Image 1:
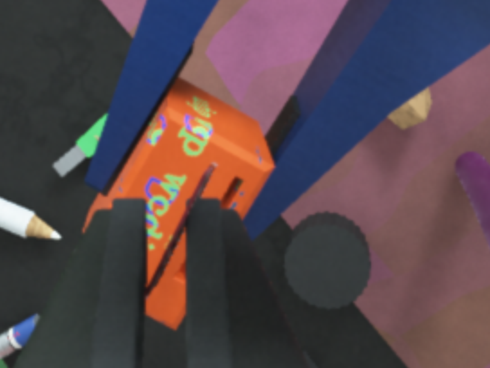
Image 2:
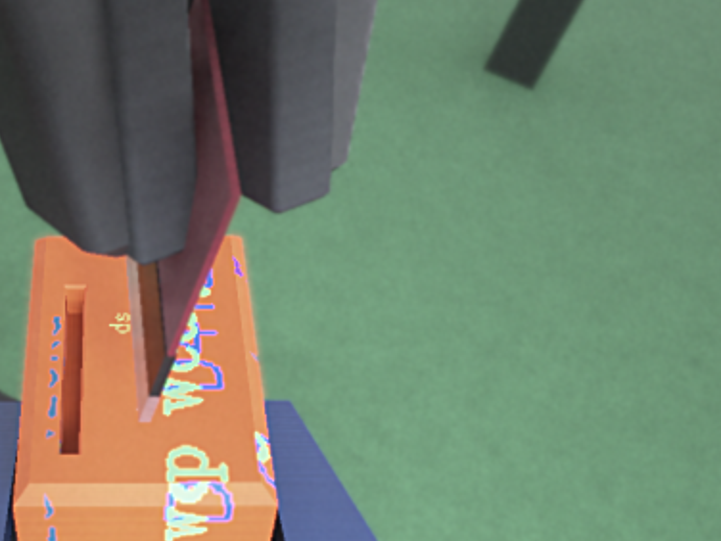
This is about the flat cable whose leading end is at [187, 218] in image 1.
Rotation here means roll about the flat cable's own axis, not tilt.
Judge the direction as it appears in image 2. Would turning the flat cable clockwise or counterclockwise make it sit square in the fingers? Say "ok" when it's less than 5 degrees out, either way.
Counterclockwise

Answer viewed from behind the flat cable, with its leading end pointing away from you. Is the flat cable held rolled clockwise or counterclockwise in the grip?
Clockwise

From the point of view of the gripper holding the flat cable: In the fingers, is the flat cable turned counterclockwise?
No
